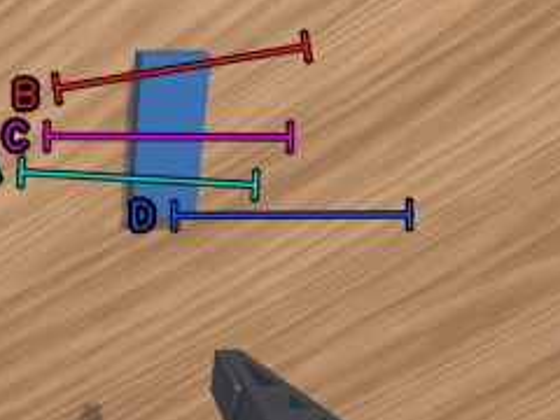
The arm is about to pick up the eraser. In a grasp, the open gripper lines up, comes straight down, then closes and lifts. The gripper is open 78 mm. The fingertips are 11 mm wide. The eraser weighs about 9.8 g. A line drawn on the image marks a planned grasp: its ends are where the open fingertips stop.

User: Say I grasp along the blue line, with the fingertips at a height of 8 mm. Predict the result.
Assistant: A finger hits the eraser on the way in.
